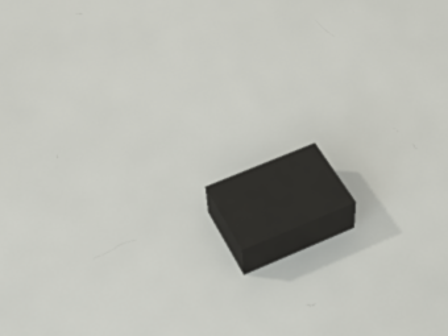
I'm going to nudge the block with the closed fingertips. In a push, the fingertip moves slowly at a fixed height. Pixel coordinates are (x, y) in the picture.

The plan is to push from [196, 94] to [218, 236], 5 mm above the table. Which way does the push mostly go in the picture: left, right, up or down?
down

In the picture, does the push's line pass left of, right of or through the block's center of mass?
Left of it

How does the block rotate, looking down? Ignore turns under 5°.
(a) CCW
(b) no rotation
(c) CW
a
